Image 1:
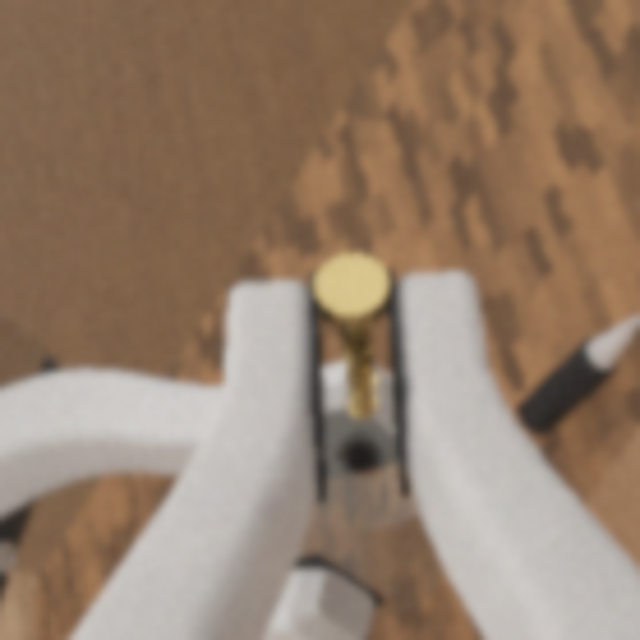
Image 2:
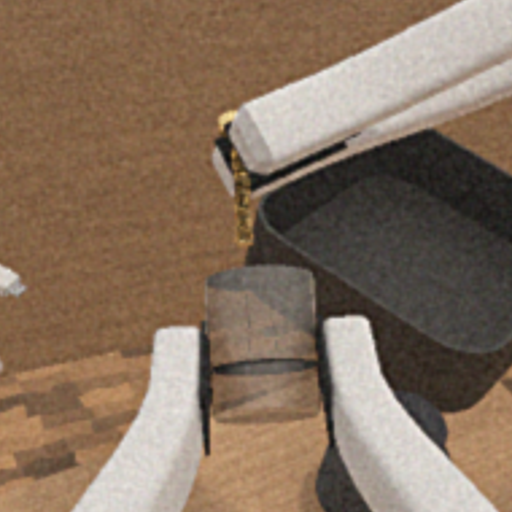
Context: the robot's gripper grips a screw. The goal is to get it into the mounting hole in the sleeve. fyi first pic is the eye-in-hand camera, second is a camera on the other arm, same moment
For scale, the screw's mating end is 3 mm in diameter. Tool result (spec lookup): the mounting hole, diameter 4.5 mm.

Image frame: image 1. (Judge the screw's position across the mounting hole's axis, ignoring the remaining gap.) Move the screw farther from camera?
No
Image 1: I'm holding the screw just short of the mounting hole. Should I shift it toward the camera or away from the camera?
I should shift it toward the camera.
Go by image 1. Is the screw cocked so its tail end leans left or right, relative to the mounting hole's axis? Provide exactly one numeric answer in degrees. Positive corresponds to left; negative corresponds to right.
1.2
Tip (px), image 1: (362, 407)
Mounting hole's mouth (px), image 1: (364, 453)
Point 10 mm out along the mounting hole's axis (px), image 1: (361, 406)
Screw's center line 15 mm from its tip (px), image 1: (355, 331)
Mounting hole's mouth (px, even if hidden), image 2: (258, 279)
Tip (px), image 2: (244, 244)
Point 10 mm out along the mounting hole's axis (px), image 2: (255, 223)
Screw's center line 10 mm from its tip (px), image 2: (241, 189)
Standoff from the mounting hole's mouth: 6 mm
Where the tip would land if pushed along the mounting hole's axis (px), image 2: (246, 279)
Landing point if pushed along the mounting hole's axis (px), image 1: (364, 436)
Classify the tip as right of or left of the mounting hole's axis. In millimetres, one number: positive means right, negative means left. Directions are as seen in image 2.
-2
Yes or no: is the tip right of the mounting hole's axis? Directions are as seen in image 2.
No
